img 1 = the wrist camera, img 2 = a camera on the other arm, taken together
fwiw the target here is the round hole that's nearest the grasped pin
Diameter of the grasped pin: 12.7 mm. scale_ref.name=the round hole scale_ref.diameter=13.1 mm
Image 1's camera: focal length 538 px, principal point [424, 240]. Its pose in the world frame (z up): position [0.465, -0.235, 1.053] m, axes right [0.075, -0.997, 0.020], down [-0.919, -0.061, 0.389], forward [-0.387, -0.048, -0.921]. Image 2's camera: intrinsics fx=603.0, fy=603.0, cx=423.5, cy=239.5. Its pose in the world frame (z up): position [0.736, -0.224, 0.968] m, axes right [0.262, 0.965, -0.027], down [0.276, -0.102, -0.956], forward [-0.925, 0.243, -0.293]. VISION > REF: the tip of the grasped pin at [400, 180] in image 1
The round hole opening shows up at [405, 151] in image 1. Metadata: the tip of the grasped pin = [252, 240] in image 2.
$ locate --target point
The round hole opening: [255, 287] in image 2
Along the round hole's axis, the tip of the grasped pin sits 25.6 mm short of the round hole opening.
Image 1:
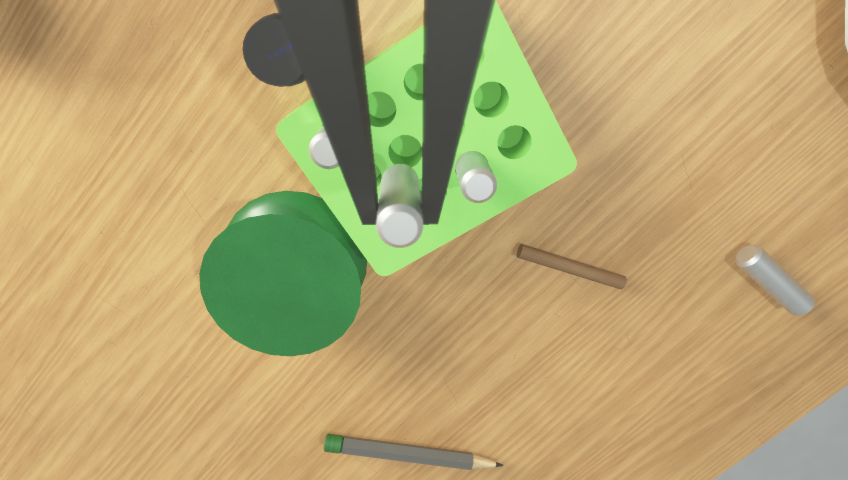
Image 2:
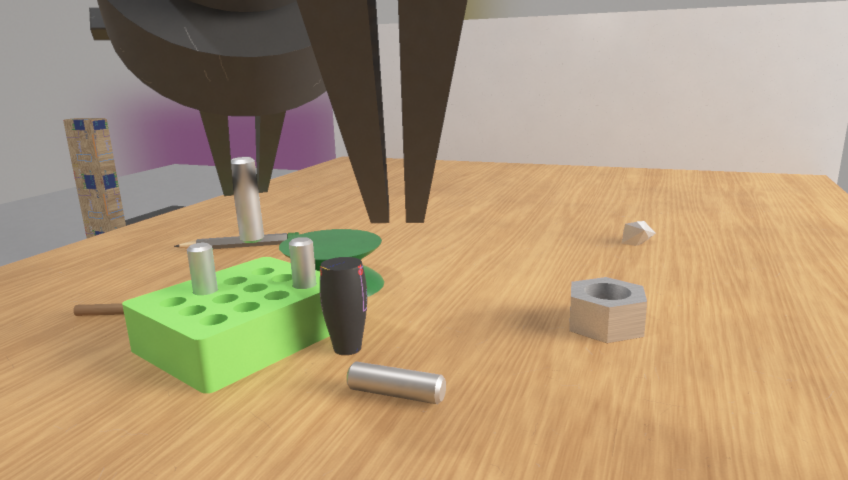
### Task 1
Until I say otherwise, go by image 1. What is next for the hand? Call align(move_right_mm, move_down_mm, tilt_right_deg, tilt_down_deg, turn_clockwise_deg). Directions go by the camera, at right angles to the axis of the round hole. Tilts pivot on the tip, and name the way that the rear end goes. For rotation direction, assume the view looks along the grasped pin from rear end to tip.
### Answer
align(1.5, -3.8, -1, 0, 0)
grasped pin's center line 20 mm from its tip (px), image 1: [400, 199]
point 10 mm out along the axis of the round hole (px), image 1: [405, 158]
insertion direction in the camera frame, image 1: [-0.02, -0.39, 0.92]
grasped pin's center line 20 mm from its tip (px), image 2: [247, 204]
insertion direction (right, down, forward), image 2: [0.03, 0.96, 0.29]
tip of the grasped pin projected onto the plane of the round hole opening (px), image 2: [257, 285]
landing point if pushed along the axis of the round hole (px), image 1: [401, 161]
